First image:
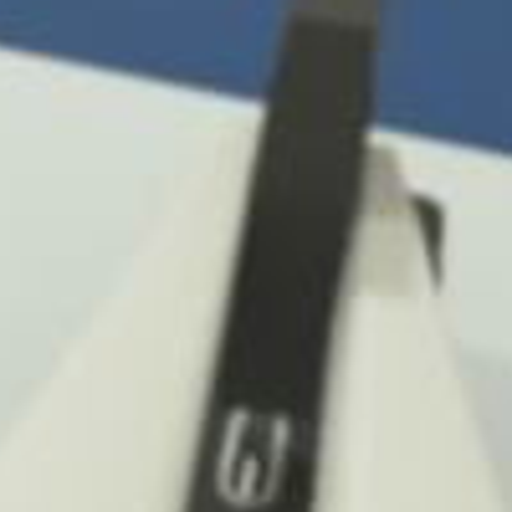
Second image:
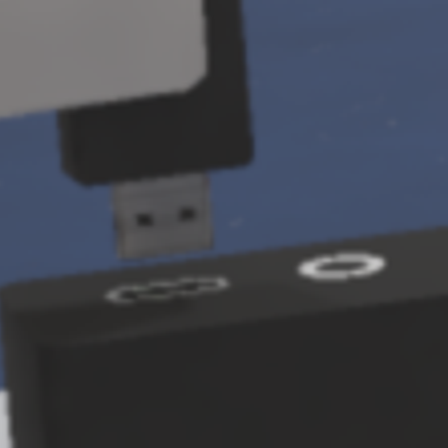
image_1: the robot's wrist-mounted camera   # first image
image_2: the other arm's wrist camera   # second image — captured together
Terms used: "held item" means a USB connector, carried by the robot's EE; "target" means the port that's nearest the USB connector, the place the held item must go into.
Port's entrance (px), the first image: (252, 455)
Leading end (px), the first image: (260, 422)
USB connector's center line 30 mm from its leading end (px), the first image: (321, 87)
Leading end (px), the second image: (165, 253)
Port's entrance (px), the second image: (167, 289)
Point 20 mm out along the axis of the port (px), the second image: (148, 54)
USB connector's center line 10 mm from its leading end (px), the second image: (155, 135)
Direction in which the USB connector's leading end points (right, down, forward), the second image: [0.07, 0.99, 0.12]
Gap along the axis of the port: 3 mm
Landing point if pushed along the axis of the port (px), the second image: (168, 289)
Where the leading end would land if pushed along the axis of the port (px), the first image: (253, 454)
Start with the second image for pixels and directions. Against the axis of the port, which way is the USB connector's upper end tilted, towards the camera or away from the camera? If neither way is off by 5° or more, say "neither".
neither
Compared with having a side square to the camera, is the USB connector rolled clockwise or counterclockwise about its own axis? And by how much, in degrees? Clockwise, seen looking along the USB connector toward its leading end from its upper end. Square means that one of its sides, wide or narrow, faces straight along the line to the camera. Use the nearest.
Counterclockwise, 12.1°
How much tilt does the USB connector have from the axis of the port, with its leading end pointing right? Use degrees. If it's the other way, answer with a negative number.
+0.4
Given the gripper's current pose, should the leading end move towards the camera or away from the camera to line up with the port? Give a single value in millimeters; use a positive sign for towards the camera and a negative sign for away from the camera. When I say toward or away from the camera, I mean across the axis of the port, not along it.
0
